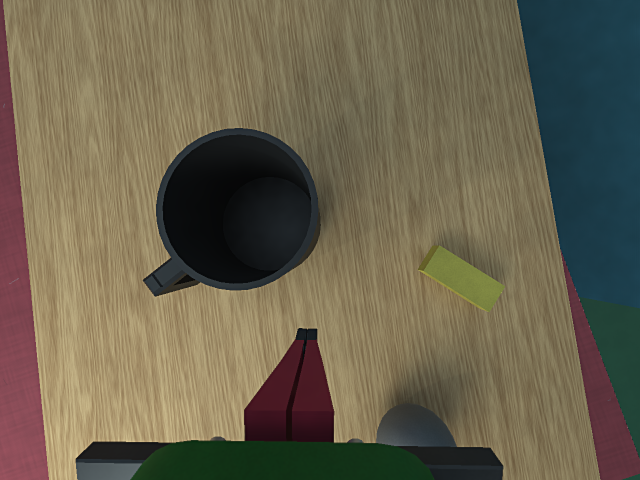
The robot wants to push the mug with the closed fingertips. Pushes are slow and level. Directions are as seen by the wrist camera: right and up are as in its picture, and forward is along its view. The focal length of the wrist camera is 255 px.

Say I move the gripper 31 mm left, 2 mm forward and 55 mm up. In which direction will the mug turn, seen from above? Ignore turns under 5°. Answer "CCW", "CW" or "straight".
straight
